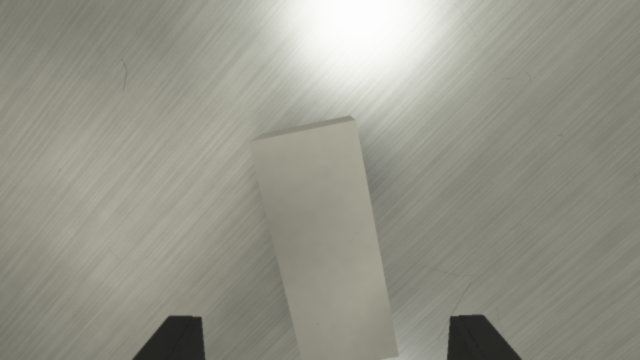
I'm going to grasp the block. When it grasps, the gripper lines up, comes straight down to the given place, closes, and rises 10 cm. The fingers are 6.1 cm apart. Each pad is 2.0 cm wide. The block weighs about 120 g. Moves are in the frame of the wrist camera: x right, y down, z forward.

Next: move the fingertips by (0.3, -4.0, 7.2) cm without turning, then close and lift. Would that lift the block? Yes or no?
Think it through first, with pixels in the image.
Open fingertips: (261, 188) and (400, 187)
Their height above the table: 0.8 cm
Way in: clear.
The fingers overlap it by 2.4 cm from their tips.
Width at the pads: 4.2 cm
Once gripped, the pads press on it about 5° from head-on.
Weight: about 120 g
Center of mass: (328, 240), 2.1 cm horizontally from the middle of where it's gripped
The pads can hold that.
Answer: Yes
